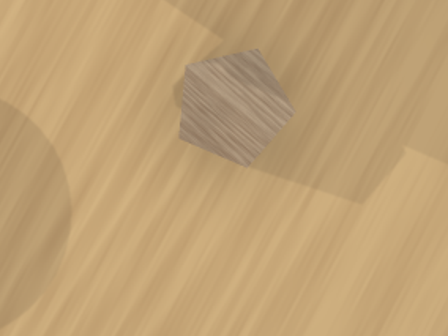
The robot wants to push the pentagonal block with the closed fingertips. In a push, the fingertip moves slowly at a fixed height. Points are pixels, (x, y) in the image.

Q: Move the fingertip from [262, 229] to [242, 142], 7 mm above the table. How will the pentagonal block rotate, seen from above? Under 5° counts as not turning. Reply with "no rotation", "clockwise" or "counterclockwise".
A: no rotation

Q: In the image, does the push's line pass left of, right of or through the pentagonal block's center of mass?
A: Through it
